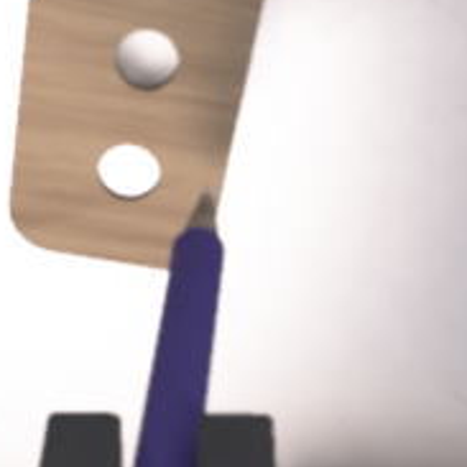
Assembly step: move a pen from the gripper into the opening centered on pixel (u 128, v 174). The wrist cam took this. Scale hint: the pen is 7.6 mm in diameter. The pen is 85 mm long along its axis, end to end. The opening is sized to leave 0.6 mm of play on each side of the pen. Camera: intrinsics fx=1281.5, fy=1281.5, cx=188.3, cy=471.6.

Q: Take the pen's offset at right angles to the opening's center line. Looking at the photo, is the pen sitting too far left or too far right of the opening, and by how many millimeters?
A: Too far right, 12.2 mm
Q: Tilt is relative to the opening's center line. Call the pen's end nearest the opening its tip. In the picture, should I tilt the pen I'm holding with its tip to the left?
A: Yes
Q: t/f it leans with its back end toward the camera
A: false
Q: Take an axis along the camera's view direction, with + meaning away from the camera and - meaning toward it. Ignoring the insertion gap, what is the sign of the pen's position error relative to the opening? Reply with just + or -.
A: -
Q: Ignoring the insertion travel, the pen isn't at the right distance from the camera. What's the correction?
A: Move it farther from the camera.
